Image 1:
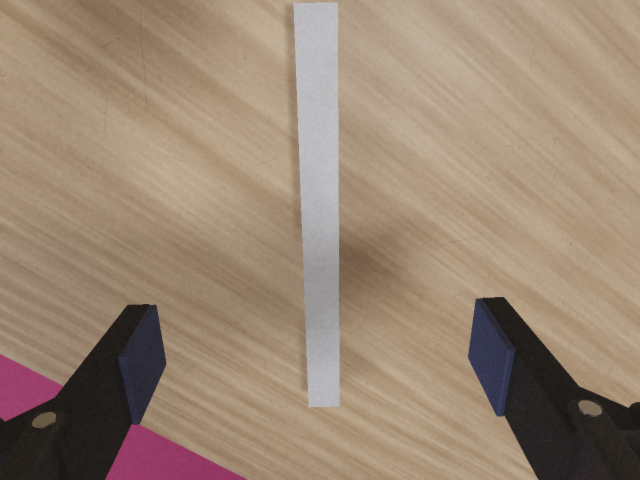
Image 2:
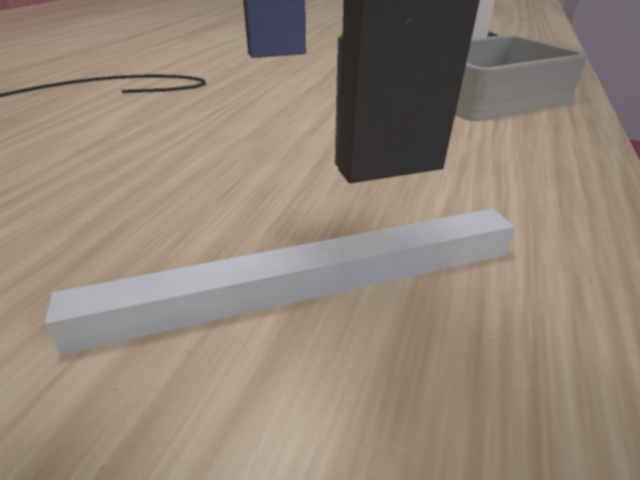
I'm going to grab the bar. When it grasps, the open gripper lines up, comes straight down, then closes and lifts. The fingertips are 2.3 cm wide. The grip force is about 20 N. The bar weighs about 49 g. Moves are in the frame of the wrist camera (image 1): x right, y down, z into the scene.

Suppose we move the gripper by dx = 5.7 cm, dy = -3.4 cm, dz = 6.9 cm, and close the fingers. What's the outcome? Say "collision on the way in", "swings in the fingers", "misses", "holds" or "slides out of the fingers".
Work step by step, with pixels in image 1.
Open fingertips: (330, 234) and (543, 230)
Their height above the table: 0.9 cm
Way in: a finger hits the bar at (328, 262).
Answer: collision on the way in
